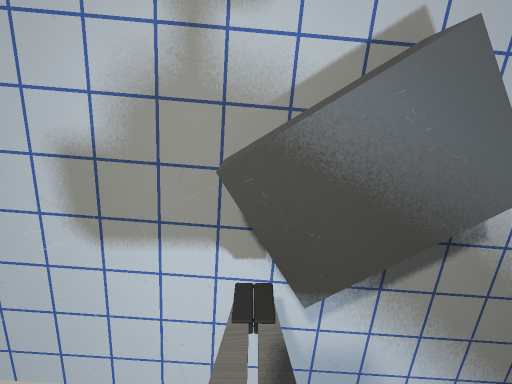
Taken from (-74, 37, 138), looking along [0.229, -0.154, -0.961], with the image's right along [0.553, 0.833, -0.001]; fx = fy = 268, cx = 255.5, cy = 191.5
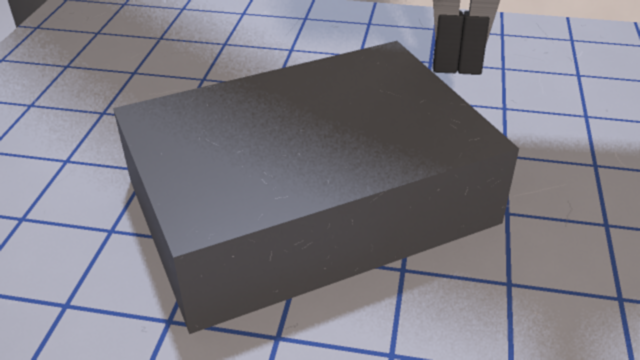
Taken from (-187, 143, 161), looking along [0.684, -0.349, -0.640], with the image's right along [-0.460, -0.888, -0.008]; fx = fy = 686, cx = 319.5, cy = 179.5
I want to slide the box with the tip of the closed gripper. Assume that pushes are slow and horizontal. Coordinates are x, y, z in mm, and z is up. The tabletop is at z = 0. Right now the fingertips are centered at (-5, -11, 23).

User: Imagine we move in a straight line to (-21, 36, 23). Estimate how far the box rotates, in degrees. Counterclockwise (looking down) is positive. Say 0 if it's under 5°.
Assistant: 0
